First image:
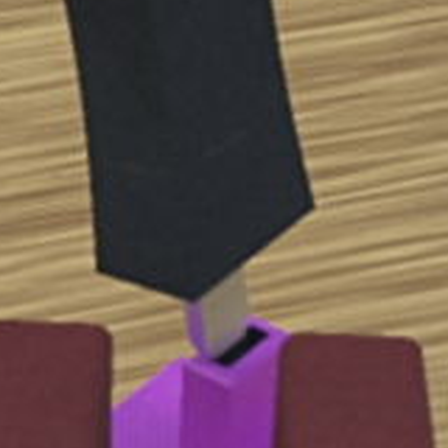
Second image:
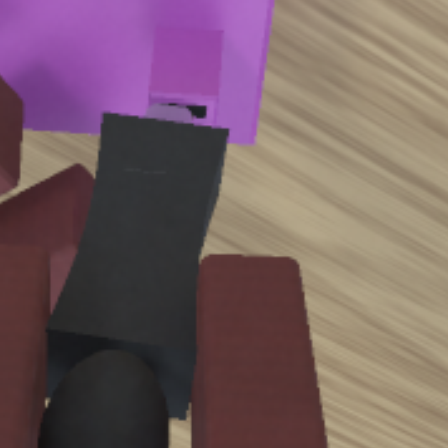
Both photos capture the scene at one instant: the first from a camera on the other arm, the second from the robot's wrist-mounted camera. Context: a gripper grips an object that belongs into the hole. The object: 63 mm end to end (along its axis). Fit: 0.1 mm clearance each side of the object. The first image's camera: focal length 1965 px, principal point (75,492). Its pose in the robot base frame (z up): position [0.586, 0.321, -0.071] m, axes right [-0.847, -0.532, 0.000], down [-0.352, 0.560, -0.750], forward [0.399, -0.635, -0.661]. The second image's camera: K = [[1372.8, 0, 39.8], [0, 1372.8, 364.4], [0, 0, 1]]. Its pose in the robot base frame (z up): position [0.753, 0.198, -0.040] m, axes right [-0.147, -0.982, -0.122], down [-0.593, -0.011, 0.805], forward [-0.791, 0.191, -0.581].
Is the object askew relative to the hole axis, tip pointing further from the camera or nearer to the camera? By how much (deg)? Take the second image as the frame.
Further, 10°
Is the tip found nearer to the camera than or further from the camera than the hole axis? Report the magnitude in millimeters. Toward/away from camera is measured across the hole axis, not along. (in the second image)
Nearer, 0.6 mm
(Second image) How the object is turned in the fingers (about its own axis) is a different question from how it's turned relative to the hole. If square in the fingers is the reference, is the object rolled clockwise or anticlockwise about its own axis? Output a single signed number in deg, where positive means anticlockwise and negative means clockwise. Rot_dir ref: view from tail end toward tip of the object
-3
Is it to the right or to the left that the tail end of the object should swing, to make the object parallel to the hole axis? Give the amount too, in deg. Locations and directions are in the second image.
Right, 3°
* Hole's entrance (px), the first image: (239,346)
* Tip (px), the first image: (222,344)
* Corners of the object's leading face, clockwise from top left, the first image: (199,355), (231,329), (244,334), (212,360)
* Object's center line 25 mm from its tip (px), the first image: (176,41)
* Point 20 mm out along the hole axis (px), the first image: (255,116)
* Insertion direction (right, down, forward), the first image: [0.00, 0.75, 0.66]
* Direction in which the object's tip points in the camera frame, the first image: [0.17, 0.78, 0.60]
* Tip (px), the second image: (170,109)
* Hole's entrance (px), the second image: (182,110)
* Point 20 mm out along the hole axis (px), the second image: (171,236)
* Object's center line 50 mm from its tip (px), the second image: (110,405)
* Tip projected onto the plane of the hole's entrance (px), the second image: (170,105)
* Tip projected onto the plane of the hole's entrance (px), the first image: (222,352)
